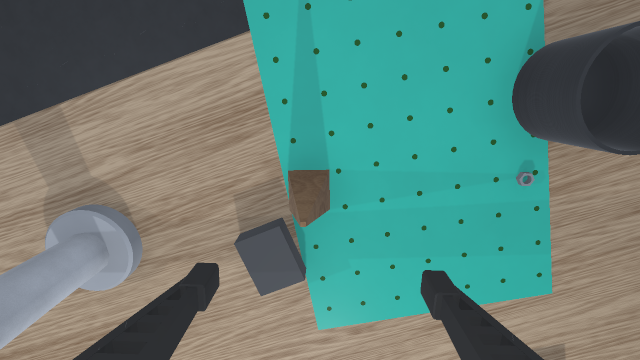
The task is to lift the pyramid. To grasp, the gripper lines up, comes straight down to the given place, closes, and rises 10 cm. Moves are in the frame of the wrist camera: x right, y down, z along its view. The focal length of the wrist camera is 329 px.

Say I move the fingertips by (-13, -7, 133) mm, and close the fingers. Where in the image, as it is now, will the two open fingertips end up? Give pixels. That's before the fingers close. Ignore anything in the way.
(253, 219) and (354, 222)

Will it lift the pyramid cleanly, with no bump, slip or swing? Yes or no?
Yes

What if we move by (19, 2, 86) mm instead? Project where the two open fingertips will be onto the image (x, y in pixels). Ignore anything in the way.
(287, 241) and (409, 245)

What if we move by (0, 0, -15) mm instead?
(206, 286) and (433, 294)
